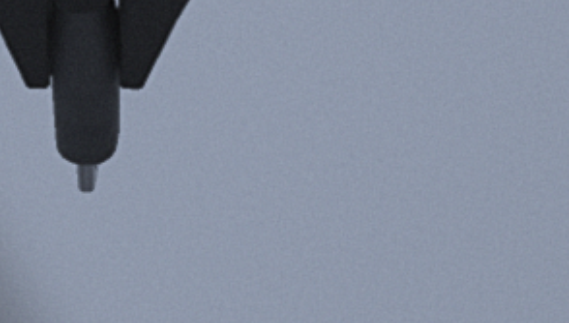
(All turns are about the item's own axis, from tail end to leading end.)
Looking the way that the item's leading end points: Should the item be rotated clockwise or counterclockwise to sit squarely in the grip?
Counterclockwise
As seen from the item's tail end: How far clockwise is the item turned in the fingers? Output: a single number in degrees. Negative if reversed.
+9
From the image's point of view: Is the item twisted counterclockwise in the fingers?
No
